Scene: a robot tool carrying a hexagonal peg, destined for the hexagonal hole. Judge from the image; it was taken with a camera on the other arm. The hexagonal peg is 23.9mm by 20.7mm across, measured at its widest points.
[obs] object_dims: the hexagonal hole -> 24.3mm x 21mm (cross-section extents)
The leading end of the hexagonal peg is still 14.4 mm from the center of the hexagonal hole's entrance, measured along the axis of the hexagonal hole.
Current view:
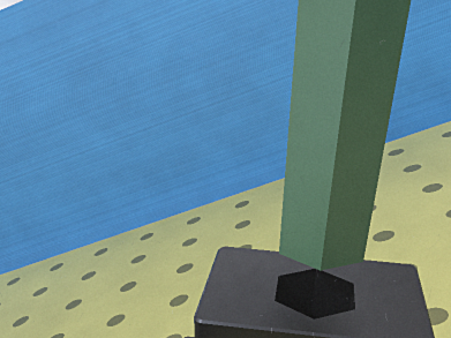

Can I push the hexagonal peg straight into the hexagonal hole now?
Yes. It's lined up and straight, so push it straight in.
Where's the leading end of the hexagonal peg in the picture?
(321, 245)
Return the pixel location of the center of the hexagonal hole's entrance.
(315, 291)
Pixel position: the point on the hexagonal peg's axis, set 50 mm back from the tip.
(348, 31)
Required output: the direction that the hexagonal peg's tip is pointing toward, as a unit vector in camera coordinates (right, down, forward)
[-0.03, 0.84, 0.55]
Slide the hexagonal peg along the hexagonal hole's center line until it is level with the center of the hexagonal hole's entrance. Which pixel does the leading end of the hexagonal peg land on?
(315, 291)
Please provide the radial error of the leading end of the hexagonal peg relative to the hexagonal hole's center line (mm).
0.0 mm
